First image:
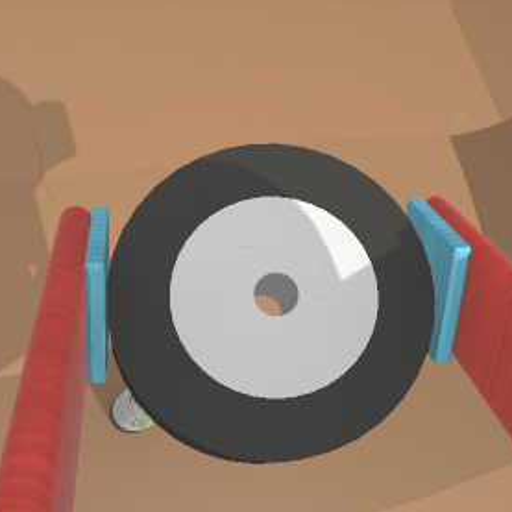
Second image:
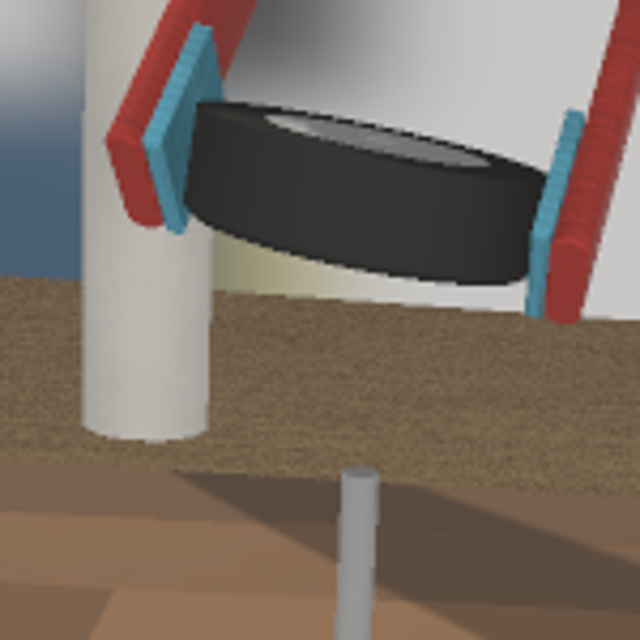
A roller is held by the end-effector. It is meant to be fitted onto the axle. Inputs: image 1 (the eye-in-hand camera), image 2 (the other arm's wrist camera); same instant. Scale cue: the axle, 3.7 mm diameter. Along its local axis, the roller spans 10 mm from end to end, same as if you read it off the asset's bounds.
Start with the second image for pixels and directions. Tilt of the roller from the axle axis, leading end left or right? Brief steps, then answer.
Leading end at (361, 241)
10 mm back along its center line: (379, 136)
If it were straight, that would be at (366, 134)
The difference has a component of 13.8 px right
At about 10.77 px/mm, that's 13.8 / 10.77 = 1.3 mm
Its rear end leans asin(1.3 / 10) = 7° that way, so its leading end points left
=> Left
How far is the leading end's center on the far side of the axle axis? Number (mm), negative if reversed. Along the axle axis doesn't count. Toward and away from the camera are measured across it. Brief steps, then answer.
The second image: leading end at (361, 241), axle at (360, 472)
The first image: leading end at (261, 315), axle at (208, 358)
Let g be the gap along the axis, d the offset away from the second image's camera, and s the offset to the right in the second image
s ≈ -1.0 mm
In the second image it looks 22.0 mm out along the axis: 0.96 g + 0.28 d = 22.0
In the first image it looks -0.3 mm across the axis (down is positive): 0.92 d - 0.4 s = -0.3
Solving: g = 23.1 mm, d = -0.8 mm
=> -0.8
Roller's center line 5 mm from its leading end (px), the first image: (268, 304)
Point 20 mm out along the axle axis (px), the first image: (247, 329)
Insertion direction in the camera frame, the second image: [-0.08, 0.95, 0.29]
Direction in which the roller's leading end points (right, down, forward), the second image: [-0.21, 0.93, 0.29]
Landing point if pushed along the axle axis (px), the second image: (350, 474)
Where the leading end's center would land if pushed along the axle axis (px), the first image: (213, 351)
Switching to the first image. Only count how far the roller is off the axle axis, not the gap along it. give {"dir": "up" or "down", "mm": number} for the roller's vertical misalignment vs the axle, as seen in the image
{"dir": "up", "mm": 1.0}
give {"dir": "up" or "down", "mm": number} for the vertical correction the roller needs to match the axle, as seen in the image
{"dir": "down", "mm": 1.0}
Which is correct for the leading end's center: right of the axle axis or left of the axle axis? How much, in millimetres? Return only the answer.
Right, 0.8 mm
